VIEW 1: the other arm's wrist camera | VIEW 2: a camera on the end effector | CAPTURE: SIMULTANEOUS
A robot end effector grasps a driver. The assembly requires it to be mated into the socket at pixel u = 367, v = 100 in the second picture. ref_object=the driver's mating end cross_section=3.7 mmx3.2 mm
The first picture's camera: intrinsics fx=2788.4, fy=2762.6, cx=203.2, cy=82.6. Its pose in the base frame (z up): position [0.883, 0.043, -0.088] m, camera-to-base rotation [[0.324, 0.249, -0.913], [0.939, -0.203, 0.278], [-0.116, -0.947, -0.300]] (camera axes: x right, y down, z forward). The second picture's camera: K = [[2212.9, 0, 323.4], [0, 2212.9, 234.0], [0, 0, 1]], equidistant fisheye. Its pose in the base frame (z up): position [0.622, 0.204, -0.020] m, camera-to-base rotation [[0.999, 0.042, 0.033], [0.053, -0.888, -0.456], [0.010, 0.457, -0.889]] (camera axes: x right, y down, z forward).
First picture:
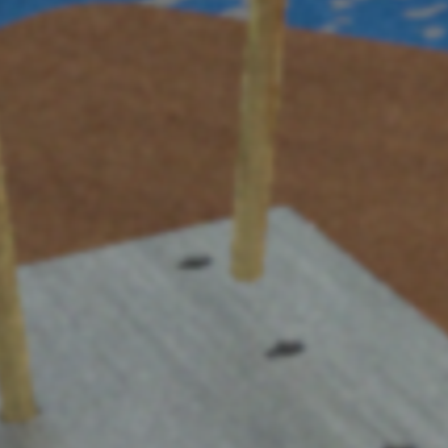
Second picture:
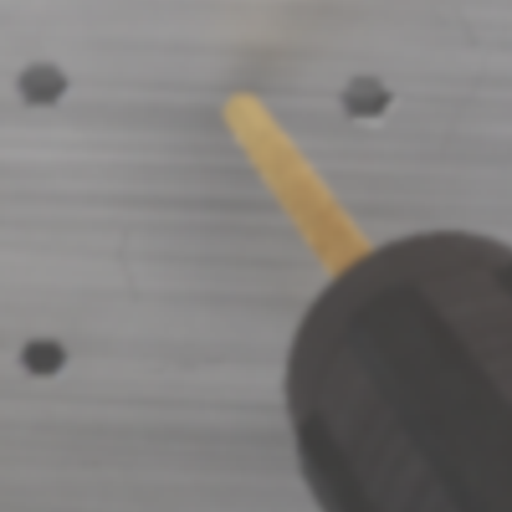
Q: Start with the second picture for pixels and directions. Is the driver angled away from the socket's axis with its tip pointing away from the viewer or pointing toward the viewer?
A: away

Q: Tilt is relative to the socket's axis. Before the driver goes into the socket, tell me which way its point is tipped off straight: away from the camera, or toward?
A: Away

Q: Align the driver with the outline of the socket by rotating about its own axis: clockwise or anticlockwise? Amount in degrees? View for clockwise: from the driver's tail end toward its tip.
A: Unclear from this view: probably between 8° clockwise and 22° anticlockwise. I'd look again from closer, or from another side.

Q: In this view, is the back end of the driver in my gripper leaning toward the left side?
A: No

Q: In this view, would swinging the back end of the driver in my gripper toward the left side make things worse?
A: No
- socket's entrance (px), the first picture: [283, 348]
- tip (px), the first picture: [245, 275]
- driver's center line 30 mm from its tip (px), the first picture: [265, 27]
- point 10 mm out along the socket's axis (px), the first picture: [273, 258]
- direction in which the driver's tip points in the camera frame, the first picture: [-0.06, 0.87, 0.49]
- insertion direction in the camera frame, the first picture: [0.12, 0.95, 0.30]
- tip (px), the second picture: [242, 111]
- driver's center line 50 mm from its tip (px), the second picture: [413, 347]
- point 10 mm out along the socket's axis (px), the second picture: [370, 148]
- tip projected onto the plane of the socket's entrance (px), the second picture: [243, 91]
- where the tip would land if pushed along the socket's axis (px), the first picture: [250, 312]

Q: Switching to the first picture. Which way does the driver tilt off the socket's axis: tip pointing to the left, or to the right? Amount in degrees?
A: left, 10°

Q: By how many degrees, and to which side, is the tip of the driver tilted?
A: 10° to the left
